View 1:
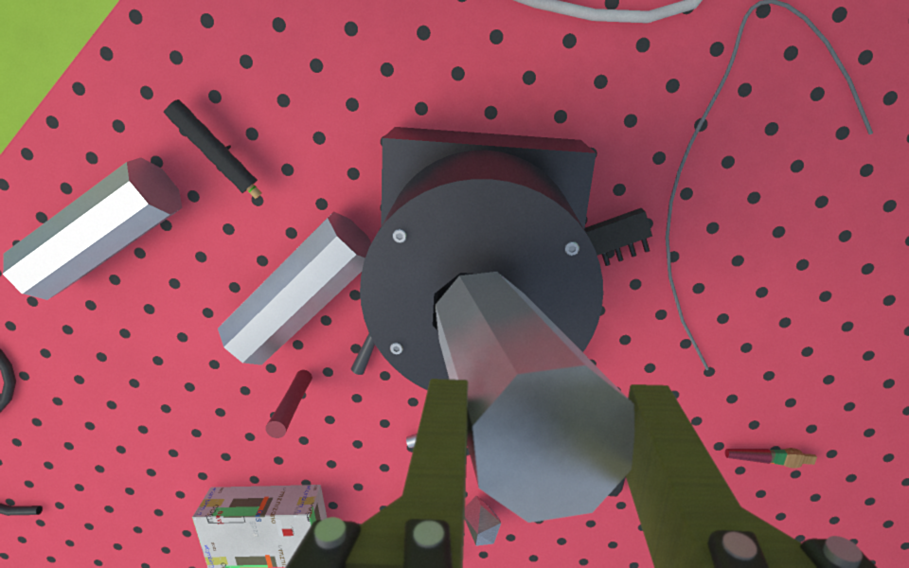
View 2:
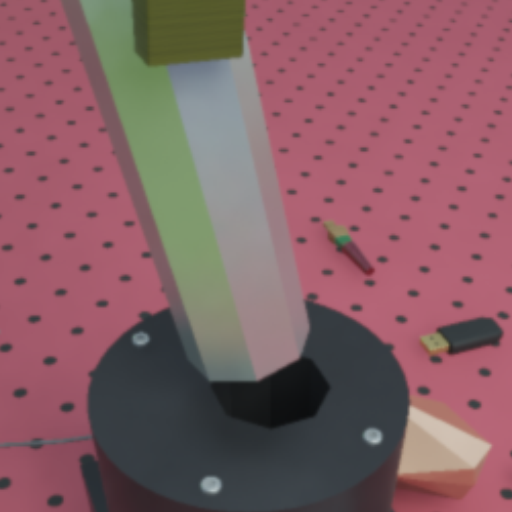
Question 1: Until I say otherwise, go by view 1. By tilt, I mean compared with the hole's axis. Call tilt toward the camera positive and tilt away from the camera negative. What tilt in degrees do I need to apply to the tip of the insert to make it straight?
+9.9°
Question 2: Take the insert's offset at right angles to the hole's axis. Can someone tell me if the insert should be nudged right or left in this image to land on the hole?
It should be nudged left.
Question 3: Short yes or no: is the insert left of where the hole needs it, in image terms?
No
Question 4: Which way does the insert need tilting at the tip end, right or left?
Right
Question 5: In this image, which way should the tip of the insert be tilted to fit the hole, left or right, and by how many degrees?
Right, 8.6 degrees
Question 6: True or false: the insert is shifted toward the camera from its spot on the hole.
True
